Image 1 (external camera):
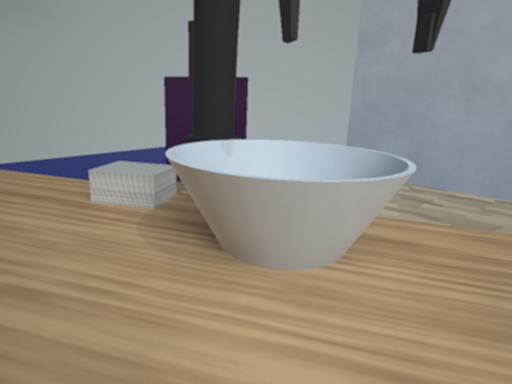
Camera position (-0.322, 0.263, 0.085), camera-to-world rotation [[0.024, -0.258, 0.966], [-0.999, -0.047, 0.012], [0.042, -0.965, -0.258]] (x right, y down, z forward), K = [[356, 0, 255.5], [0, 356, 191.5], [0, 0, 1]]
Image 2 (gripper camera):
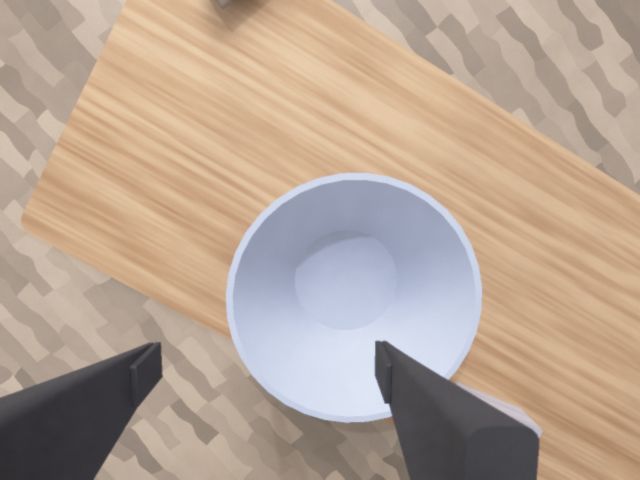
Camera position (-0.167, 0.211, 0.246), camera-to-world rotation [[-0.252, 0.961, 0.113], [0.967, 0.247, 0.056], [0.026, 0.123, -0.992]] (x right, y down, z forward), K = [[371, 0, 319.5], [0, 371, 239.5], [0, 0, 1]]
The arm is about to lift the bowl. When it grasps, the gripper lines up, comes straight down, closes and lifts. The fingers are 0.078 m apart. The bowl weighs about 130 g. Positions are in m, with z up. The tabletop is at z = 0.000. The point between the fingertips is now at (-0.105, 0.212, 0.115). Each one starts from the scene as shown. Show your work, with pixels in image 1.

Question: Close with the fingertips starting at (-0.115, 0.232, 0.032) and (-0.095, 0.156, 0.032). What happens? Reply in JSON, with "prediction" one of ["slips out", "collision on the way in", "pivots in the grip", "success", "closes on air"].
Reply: Open fingertips: (313, 191) and (425, 189)
Their height above the table: 0.032 m
Way in: clear.
The fingers overlap it by 0.023 m from their tips.
Width at the pads: 0.015 m
Once gripped, the pads press on it about 15° from head-on.
Weight: about 130 g
Center of mass: (284, 204), 0.060 m horizontally from the middle of where it's gripped
That's more twist than the pads can resist.
Answer: {"prediction": "pivots in the grip"}

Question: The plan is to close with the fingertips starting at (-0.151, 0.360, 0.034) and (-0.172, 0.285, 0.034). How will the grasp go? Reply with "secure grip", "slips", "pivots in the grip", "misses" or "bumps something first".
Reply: Open fingertips: (69, 194) and (211, 214)
Their height above the table: 0.034 m
Way in: a finger hits the bowl at (213, 170).
Answer: bumps something first
